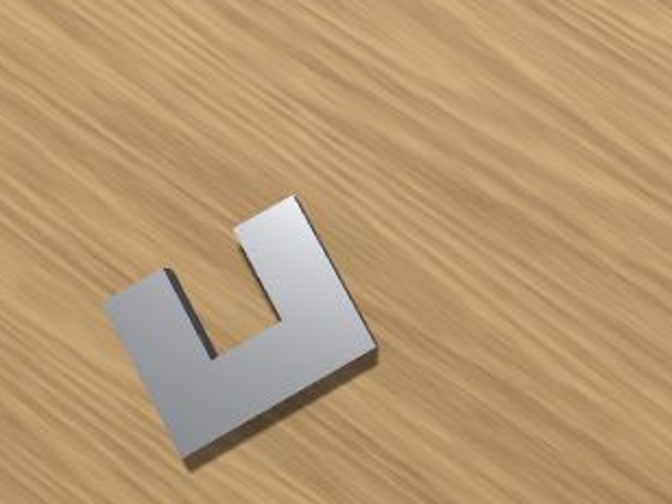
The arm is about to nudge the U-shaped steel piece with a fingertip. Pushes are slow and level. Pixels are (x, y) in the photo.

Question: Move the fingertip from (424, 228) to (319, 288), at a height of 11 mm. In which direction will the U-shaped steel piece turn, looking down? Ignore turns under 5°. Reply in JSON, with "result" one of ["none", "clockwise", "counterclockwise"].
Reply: {"result": "none"}
